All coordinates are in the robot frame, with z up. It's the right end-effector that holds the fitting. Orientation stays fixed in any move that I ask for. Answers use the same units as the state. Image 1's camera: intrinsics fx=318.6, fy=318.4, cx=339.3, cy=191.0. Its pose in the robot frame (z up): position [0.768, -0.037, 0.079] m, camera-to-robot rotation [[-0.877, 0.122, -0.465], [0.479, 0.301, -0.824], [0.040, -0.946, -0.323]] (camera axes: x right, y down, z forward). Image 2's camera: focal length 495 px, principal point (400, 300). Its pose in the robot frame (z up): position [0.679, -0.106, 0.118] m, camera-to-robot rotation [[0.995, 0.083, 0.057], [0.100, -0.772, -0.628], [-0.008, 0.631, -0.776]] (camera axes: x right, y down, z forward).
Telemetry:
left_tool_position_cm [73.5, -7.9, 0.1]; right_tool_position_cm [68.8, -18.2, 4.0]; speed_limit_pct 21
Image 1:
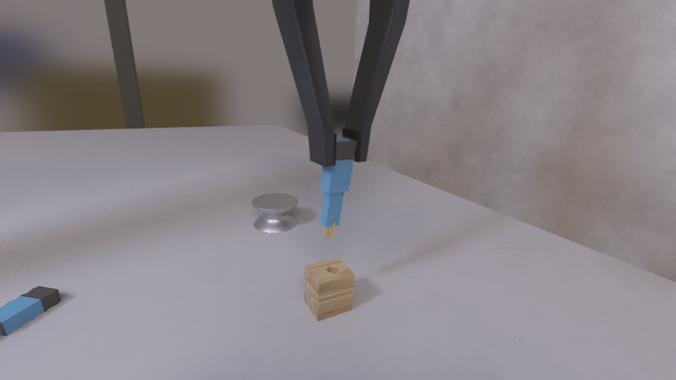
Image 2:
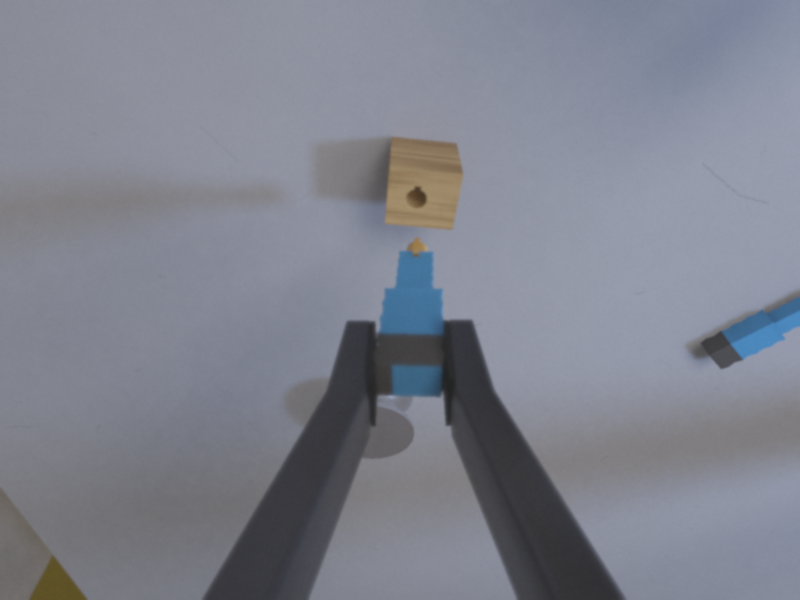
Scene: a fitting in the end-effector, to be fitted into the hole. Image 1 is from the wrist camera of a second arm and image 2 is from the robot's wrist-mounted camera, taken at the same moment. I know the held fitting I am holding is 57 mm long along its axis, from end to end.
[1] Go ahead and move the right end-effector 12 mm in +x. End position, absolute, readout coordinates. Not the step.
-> [70.0, -18.2, 4.0]
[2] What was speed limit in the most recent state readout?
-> 21%
